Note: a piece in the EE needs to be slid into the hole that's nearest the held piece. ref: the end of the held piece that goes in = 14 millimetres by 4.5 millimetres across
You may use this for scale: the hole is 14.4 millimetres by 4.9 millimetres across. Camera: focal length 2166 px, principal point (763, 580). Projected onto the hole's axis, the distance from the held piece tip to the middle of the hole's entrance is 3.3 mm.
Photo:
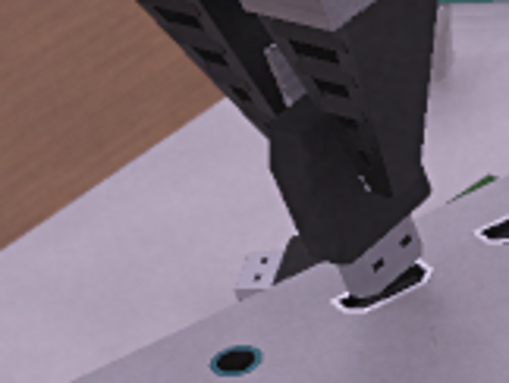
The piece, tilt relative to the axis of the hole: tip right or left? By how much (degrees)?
Right, 8.3°
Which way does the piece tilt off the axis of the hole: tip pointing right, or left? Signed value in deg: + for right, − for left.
+8.3
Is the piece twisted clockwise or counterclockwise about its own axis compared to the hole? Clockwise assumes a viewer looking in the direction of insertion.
Counterclockwise
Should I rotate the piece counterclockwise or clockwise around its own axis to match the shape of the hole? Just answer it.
Clockwise
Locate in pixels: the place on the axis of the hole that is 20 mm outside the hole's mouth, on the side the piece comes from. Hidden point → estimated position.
(360, 176)
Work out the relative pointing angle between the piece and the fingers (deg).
0.0°
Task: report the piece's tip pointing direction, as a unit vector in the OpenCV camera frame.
[0.21, 0.70, 0.69]
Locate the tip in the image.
(391, 272)
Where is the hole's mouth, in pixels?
(385, 288)
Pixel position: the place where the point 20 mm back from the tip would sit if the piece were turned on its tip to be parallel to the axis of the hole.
(365, 158)
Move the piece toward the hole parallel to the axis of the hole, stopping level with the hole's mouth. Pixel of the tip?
(395, 290)
